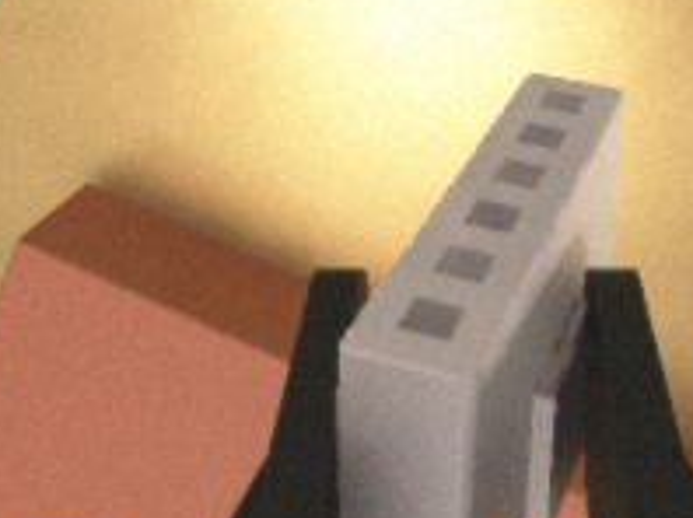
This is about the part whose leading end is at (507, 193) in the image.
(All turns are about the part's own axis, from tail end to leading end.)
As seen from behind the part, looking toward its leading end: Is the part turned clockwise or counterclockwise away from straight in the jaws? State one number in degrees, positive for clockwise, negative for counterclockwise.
-19
